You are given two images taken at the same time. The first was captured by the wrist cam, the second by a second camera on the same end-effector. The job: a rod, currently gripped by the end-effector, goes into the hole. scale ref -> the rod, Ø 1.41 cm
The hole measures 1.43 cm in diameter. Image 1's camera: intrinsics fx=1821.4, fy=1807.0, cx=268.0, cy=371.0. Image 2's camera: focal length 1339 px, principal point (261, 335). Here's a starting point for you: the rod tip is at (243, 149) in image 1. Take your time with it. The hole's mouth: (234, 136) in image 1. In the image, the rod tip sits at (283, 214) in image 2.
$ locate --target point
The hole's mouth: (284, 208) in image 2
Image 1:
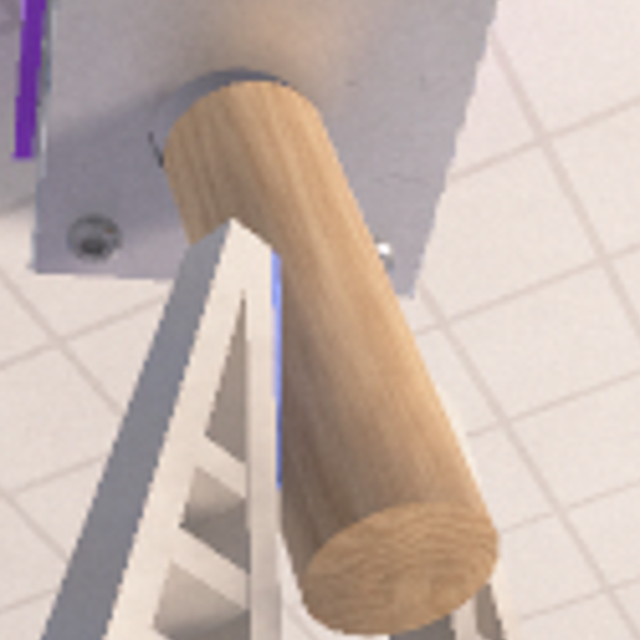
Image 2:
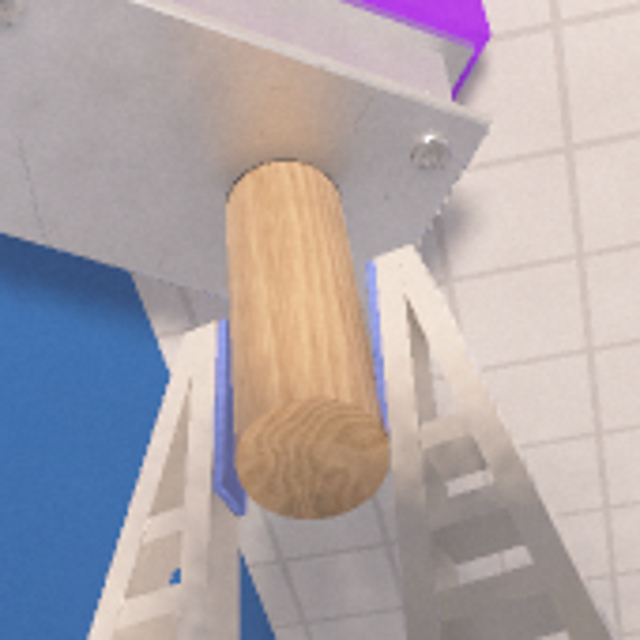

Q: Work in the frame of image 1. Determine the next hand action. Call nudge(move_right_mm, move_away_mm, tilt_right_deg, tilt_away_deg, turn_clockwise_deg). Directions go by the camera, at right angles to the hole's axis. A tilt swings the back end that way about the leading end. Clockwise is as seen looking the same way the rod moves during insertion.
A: nudge(-0.7, 0.2, -9, 0, 0)
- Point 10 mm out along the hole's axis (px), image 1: (241, 210)
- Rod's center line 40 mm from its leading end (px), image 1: (369, 487)
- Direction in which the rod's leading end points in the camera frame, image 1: [-0.23, -0.69, 0.69]
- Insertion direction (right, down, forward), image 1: [-0.07, -0.71, 0.70]
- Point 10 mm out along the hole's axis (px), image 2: (286, 260)
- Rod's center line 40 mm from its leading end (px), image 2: (307, 409)
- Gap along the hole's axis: 2 mm
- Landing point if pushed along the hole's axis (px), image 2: (283, 203)
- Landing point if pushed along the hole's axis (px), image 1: (242, 133)
